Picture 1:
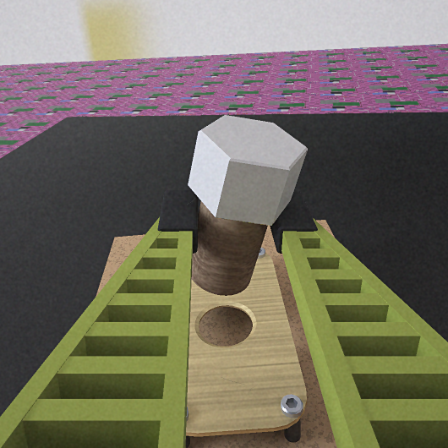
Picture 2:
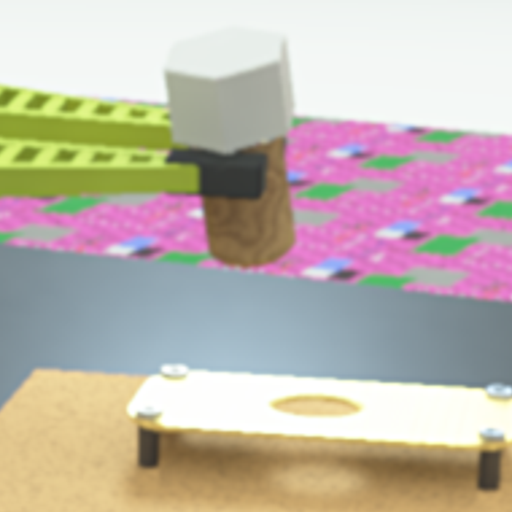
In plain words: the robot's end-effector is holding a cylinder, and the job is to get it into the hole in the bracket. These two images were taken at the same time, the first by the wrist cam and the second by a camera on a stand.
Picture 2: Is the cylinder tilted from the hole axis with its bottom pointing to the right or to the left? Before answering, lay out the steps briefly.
Bottom at (253, 252)
30 mm back along its center line: (235, 128)
If it were straight, that would be at (257, 117)
The difference has a component of 20.7 px to the left
At about 4.6 px/mm, that's 20.7 / 4.6 = 4.5 mm
Its upper end leans asin(4.5 / 30) = 9° that way, so its bottom points to the right
=> right
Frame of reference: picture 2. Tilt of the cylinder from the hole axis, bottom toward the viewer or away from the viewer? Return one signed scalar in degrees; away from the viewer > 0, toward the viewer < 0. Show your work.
If it were straight, the cylinder would be seen about 78° from end-on
It's seen about 64° from end-on
Its upper end leans 78 - 64 = 14° toward the viewer, so its bottom points away from the viewer
=> 14
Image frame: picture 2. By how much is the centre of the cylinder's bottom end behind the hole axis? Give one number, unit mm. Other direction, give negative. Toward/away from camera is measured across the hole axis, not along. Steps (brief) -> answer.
Picture 2: bottom at (253, 252), hole at (316, 405)
Picture 1: bottom at (217, 274), hole at (225, 323)
Let g be the gap along the axis, d the offset away from picture 2's camera, and s the offset to the right in picture 2
s ≈ -15.2 mm
In picture 2 it looks 33.5 mm out along the axis: 0.96 g + 0.27 d = 33.5
In picture 1 it looks -1.0 mm across the axis (right is positive): -0.99 d - 0.11 s = -1.0
Solving: g = 34.1 mm, d = 2.7 mm
=> 2.7
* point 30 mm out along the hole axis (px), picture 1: (219, 255)
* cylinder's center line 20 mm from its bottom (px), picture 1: (231, 224)
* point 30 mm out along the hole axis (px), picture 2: (321, 274)
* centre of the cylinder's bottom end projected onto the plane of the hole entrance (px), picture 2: (249, 400)
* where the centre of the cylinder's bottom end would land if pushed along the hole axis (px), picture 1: (225, 357)
